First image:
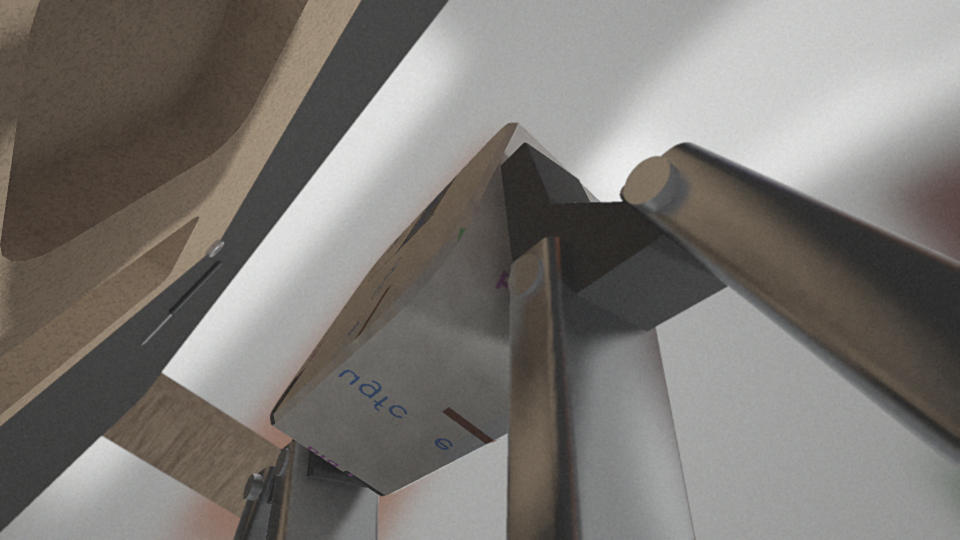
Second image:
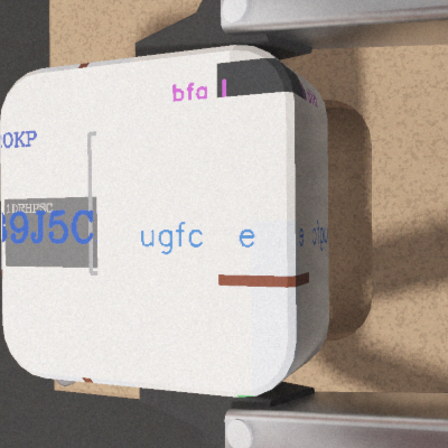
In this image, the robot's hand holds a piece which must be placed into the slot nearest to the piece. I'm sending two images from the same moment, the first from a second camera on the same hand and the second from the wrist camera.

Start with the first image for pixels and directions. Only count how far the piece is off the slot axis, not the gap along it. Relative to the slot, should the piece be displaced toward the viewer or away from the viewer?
Away from the viewer

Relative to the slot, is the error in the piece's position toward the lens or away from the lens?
Toward the lens

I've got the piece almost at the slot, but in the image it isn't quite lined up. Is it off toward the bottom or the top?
bottom

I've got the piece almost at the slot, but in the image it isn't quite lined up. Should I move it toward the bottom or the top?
top
